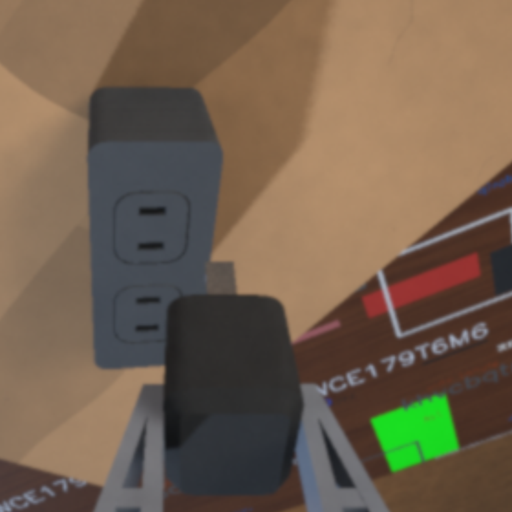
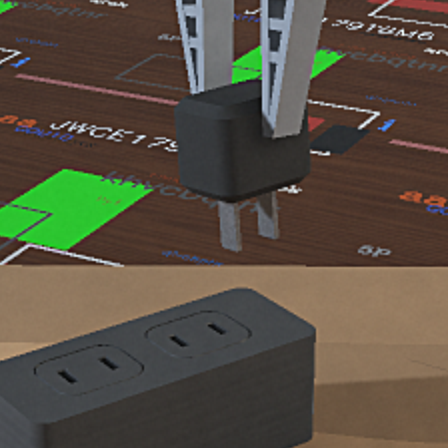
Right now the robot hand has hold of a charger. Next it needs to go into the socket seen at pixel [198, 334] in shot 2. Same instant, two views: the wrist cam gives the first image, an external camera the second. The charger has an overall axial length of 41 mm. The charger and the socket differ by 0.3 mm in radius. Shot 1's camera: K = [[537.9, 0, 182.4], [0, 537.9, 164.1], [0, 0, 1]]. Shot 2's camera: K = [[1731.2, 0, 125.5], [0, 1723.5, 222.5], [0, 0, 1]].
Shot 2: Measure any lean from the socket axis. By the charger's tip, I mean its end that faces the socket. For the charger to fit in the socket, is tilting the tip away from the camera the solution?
Yes
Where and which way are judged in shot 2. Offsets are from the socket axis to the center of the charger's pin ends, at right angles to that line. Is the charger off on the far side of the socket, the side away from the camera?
No
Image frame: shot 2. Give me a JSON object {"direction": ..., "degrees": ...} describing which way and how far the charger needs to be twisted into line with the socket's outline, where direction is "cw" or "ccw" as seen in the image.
{"direction": "cw", "degrees": 4}
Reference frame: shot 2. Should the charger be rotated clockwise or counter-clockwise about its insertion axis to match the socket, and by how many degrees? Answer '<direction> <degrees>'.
clockwise 4
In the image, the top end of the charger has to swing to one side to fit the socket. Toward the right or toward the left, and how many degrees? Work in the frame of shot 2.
Toward the right, 4°
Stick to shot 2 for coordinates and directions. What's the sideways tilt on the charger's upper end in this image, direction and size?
Left, 4°
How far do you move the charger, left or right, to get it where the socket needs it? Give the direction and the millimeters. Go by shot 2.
13.8 mm left
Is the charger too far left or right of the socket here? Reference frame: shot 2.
right
